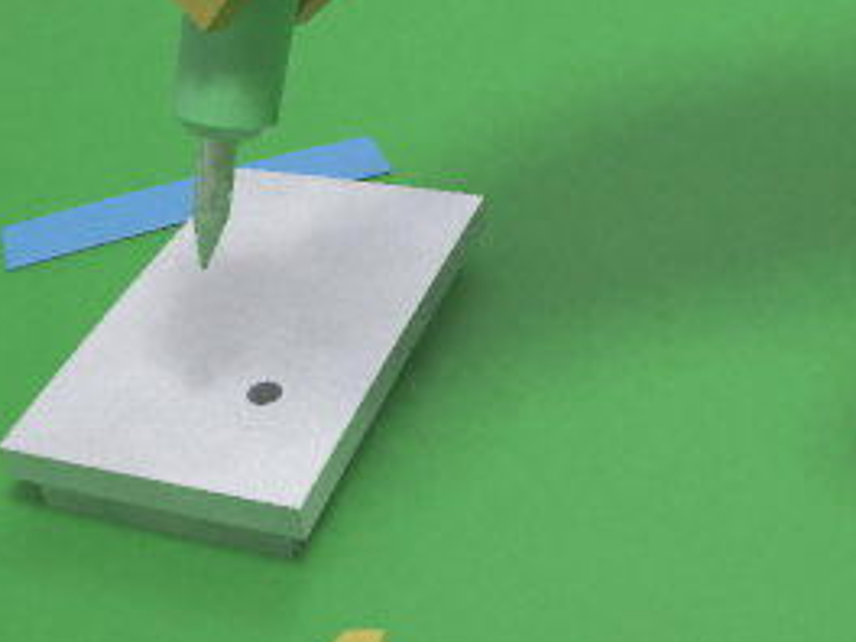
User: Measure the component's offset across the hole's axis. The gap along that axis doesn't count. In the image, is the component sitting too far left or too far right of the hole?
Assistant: Left
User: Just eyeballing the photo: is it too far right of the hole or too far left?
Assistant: It's too far left.
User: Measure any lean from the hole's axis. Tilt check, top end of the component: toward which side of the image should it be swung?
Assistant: Left
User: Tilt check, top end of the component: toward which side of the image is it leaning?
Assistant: Right
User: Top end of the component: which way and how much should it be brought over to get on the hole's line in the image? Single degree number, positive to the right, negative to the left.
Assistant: -17°
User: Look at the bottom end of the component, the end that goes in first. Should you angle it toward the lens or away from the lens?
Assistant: away
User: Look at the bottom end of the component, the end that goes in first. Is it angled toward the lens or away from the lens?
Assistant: toward
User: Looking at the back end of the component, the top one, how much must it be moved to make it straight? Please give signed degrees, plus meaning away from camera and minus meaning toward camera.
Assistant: -13°
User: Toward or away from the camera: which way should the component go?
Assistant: Away from the camera
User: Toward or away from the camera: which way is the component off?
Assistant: Toward the camera
